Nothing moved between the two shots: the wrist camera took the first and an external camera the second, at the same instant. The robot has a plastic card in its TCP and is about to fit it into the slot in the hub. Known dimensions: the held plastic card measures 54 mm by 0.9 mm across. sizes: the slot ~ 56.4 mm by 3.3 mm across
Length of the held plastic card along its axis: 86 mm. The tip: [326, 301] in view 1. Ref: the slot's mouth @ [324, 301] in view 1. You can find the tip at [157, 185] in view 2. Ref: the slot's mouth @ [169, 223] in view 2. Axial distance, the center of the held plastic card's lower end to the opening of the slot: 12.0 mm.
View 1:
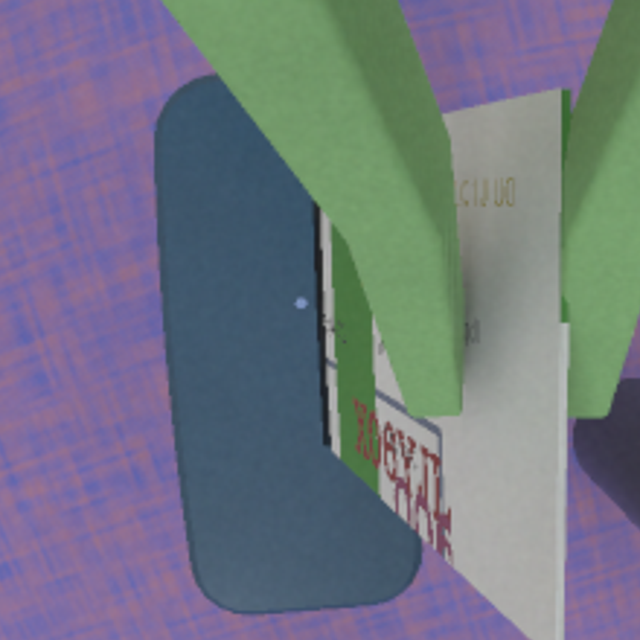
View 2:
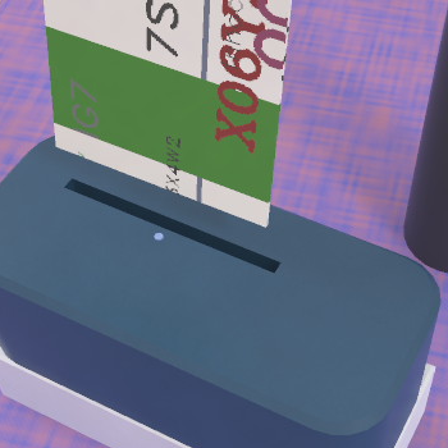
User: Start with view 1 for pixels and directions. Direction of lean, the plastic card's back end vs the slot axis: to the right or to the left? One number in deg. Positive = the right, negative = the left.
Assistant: 14.3
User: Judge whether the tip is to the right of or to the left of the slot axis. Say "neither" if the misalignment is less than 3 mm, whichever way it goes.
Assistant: neither
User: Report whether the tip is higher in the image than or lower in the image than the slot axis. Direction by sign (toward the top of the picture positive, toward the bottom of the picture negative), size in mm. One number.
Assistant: 2
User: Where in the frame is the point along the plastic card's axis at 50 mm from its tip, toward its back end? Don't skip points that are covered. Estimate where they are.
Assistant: [424, 338]
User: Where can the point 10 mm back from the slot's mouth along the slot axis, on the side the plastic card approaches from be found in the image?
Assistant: [324, 308]
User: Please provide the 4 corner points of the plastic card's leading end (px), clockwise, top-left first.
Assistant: [319, 154], [324, 154], [335, 442], [331, 442]
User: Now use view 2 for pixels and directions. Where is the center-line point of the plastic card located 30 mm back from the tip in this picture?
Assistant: [158, 60]
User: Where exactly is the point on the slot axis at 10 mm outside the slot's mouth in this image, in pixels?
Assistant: [164, 194]
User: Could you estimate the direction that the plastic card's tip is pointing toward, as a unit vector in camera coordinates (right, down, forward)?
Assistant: [-0.09, 0.73, 0.67]
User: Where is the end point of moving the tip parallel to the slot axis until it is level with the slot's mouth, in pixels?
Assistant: [164, 220]
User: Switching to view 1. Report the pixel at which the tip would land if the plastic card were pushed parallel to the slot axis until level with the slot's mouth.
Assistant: [326, 293]
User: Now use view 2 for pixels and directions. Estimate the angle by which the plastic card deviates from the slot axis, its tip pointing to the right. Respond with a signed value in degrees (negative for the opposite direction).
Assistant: -8.4
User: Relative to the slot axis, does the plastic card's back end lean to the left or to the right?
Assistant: Right
